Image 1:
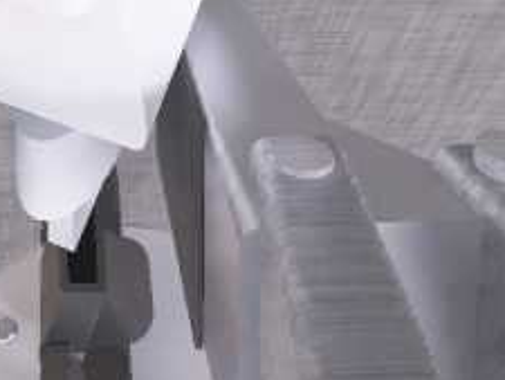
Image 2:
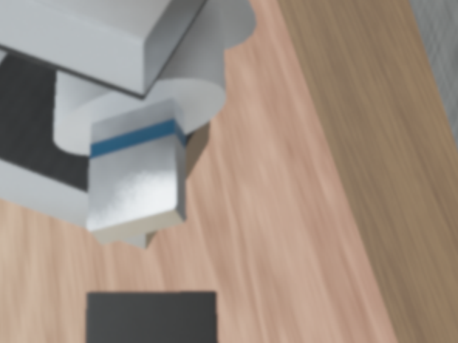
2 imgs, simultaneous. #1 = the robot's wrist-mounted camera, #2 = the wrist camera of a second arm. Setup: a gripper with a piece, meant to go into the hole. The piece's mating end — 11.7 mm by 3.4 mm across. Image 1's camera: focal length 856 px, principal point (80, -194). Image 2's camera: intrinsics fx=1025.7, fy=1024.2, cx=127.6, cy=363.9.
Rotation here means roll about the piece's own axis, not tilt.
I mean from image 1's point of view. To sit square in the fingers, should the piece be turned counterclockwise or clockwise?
counterclockwise
